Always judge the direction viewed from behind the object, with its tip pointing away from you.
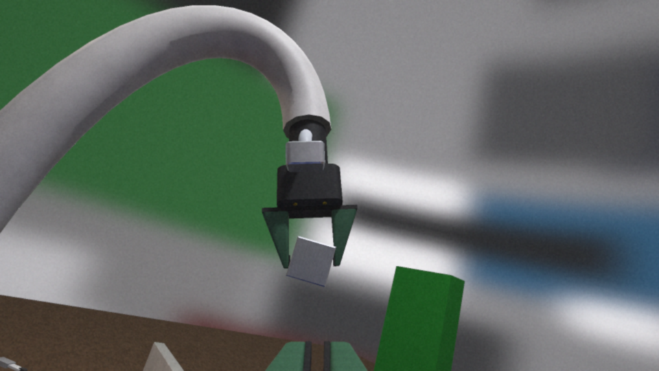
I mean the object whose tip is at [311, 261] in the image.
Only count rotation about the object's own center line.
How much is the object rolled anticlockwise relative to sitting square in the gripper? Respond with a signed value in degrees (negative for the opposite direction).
18
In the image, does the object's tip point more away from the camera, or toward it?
toward
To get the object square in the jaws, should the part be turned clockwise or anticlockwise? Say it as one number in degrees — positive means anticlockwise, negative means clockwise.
-18
